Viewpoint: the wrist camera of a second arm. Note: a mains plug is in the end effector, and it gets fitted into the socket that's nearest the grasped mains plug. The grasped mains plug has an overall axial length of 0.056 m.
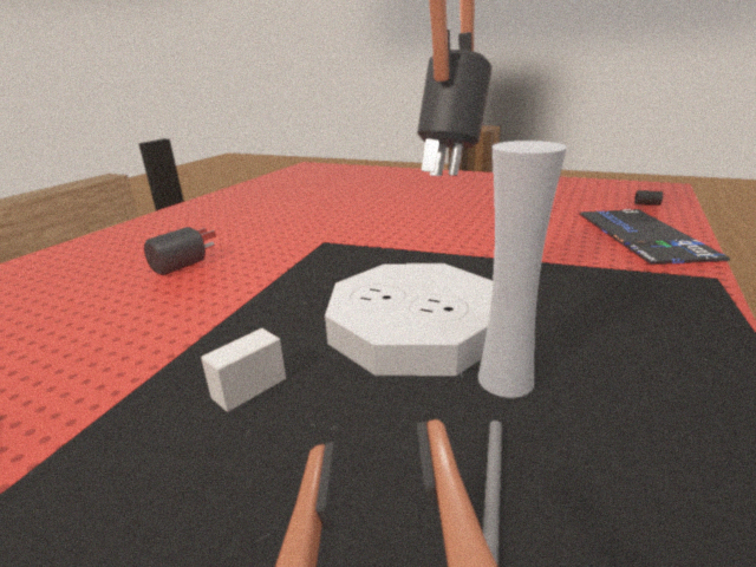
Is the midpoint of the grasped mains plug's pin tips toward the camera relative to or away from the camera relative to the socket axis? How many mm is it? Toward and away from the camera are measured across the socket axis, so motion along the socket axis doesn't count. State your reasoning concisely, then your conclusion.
Leading end at [441, 174], socket at [438, 307]
Gap along the axis ≈ 76.4 mm
Pushed straight in, it lands at [439, 307]
Its miss has a component of 0.1 px toward the camera
Scale that way ≈ 0.83 px/mm
Offset = 0.1 / 0.83 = 0.1 mm
Answer: toward, 0.1 mm
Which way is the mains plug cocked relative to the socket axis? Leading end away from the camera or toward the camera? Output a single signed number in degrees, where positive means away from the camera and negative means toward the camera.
-19
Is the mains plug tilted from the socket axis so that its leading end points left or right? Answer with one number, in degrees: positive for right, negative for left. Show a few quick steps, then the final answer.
Leading end at [441, 174]
50 mm back along its center line: [458, 72]
If it were straight, that would be at [443, 65]
The difference has a component of 16.0 px right
At about 2.13 px/mm, that's 16.0 / 2.13 = 7.5 mm
Its back end leans asin(7.5 / 50) = 9° that way, so its leading end points left
Answer: -9
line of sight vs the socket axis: 61°
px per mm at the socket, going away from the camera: 0.8
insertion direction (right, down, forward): [0.04, 0.90, 0.43]
